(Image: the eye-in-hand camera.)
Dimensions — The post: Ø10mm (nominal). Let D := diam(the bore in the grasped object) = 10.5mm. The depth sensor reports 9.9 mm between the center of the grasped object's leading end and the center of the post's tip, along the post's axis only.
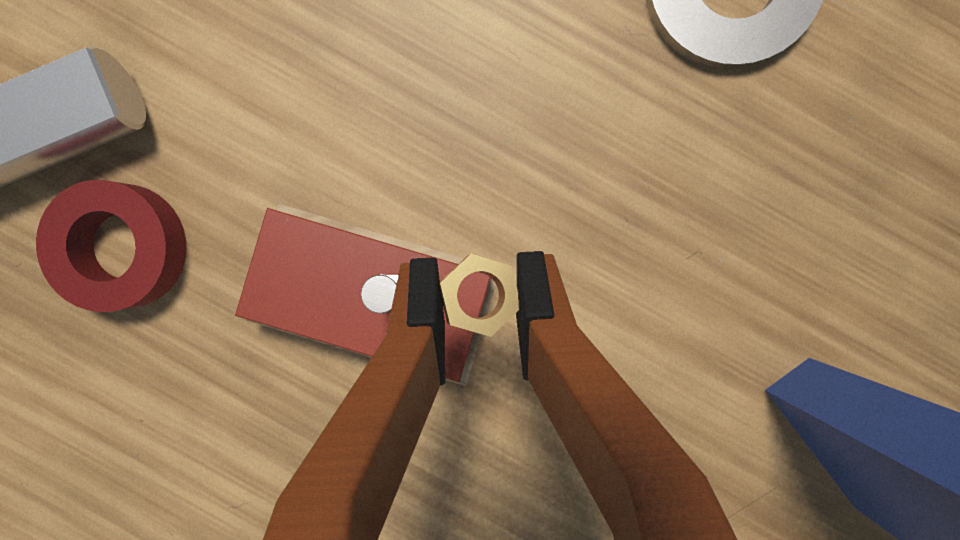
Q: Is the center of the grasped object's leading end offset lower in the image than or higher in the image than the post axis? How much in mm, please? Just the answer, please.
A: 0.0 mm
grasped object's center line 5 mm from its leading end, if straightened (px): (476, 295)
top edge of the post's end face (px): (379, 274)
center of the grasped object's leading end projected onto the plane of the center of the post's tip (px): (476, 294)
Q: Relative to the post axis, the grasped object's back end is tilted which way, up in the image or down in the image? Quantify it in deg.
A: up, 1°
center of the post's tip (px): (379, 294)
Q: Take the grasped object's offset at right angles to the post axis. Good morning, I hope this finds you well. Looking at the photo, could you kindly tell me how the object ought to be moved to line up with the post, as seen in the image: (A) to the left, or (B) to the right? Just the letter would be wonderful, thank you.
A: A
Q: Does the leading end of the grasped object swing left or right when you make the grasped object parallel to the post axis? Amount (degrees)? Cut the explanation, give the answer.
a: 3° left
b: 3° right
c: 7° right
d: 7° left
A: c
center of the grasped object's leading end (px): (476, 295)
